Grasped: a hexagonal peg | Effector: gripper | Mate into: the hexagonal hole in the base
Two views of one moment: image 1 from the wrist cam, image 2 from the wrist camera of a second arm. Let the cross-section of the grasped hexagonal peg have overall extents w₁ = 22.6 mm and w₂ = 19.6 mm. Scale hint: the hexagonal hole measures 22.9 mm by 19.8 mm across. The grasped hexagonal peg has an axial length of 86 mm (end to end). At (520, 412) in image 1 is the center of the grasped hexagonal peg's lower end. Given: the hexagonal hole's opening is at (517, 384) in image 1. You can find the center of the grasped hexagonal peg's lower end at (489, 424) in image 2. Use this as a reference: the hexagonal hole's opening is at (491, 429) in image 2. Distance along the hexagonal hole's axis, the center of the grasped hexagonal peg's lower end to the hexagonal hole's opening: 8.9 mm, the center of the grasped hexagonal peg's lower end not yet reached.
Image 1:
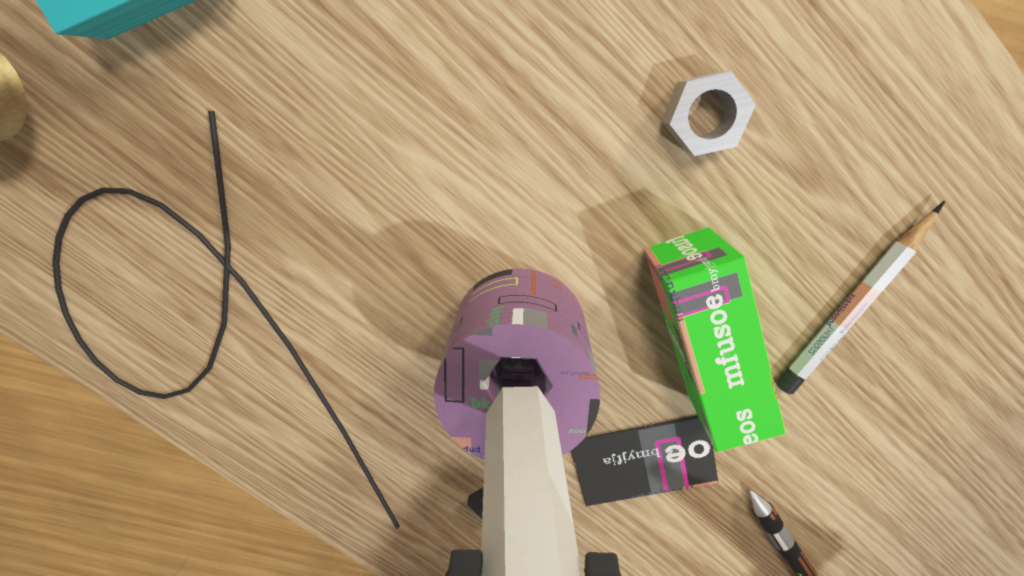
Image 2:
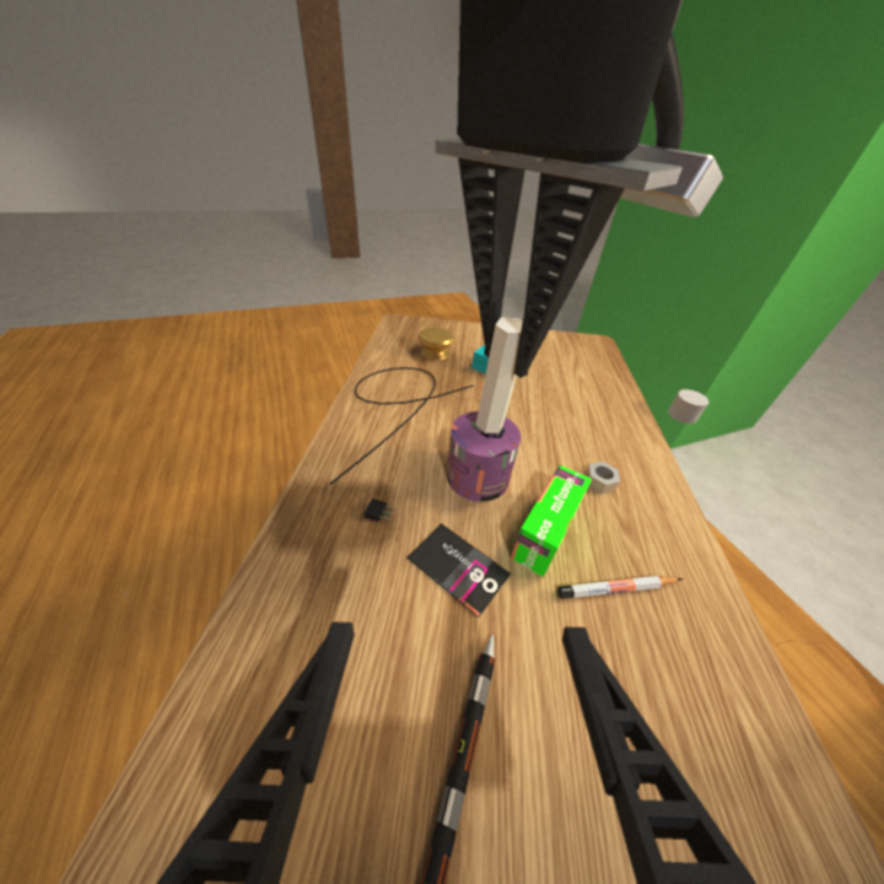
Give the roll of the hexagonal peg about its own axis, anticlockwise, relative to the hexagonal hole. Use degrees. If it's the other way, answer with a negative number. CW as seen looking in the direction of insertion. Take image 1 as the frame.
2.7
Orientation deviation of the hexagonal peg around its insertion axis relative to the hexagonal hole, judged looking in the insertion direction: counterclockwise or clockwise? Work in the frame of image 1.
counterclockwise
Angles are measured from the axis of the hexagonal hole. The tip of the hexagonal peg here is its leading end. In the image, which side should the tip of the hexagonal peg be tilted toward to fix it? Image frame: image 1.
Right
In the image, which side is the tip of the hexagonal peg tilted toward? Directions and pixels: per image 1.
Left
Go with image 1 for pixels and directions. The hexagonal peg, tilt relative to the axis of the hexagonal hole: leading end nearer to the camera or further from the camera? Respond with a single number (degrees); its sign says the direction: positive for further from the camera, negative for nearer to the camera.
-0.6
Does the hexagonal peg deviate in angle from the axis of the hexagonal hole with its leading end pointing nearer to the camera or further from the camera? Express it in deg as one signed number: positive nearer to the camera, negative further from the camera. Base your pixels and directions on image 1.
0.6
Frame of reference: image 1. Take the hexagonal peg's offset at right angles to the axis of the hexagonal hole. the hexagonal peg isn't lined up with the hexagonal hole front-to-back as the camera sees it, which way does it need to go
forward, toward the camera
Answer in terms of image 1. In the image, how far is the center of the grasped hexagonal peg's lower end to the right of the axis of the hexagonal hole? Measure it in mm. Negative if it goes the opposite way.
1.4
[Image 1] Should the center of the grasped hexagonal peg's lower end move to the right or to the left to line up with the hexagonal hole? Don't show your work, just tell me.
Left
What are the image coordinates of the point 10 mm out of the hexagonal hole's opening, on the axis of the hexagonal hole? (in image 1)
(516, 401)
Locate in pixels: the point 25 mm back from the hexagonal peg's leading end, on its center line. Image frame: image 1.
(523, 464)
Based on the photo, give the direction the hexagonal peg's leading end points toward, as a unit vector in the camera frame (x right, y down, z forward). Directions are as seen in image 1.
[-0.02, -0.38, 0.93]
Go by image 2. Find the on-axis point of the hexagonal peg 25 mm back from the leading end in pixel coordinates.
(495, 400)
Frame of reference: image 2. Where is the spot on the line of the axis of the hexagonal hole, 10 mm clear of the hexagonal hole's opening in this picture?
(493, 420)
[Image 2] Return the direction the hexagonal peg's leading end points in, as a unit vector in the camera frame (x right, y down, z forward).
[-0.08, 0.70, 0.71]
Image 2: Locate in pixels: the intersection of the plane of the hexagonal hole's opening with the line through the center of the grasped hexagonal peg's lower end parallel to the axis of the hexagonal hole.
(488, 432)
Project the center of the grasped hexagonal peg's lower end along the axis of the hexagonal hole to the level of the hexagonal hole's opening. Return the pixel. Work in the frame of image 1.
(521, 397)
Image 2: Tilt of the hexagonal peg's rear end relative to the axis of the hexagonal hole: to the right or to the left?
Right
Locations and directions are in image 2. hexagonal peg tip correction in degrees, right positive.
2.1
